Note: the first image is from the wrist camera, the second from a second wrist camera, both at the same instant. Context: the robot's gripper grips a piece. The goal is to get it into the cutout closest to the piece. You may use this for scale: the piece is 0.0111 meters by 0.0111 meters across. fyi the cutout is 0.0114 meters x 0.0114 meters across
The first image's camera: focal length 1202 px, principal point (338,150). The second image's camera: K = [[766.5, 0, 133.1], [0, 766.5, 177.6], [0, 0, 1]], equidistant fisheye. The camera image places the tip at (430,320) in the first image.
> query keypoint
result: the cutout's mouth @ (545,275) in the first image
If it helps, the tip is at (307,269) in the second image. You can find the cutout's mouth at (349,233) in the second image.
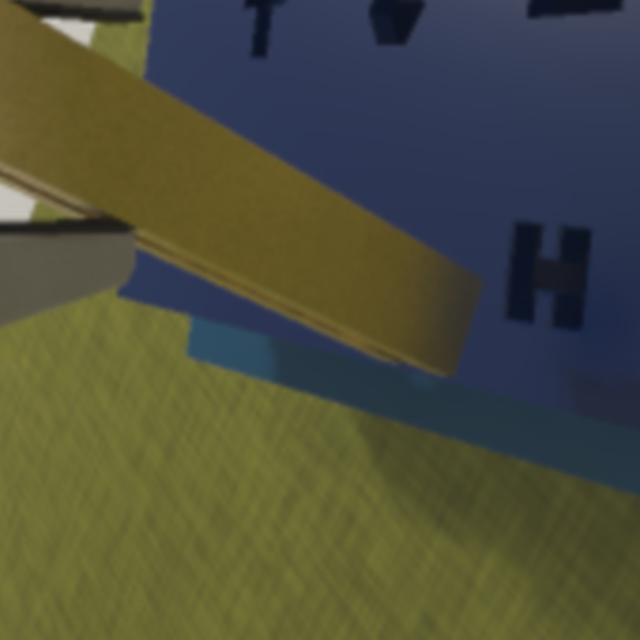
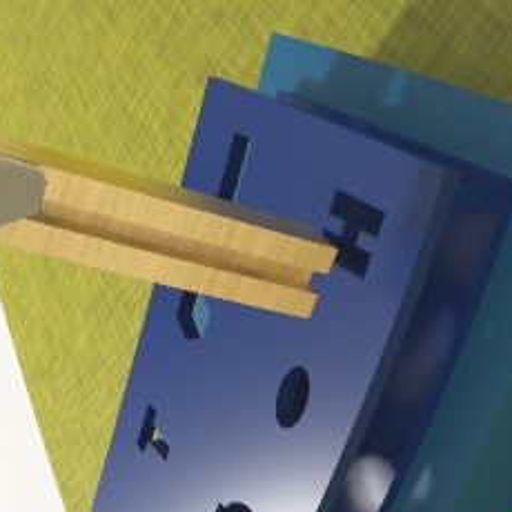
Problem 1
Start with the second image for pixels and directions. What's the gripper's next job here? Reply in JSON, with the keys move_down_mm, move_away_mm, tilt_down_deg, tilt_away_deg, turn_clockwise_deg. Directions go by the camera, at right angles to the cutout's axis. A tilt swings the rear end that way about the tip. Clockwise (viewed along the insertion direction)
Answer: {"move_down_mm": -5.9, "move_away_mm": 4.3, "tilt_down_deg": 11, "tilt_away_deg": -14, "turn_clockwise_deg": 0}

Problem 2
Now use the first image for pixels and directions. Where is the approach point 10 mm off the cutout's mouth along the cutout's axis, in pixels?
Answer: (485,270)

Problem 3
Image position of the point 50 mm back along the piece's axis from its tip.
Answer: (76,135)

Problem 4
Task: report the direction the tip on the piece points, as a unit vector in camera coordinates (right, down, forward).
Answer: [0.64, 0.40, 0.66]

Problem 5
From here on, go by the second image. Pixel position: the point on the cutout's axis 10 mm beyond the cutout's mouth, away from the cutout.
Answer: (306,231)

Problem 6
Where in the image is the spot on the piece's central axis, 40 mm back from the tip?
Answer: (50,200)

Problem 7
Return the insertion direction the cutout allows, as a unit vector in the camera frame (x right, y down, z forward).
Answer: [0.85, 0.08, 0.52]

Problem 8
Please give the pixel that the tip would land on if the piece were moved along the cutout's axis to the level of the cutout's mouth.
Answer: (366,270)

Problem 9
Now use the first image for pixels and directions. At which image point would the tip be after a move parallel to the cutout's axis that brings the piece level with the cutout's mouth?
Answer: (514,324)
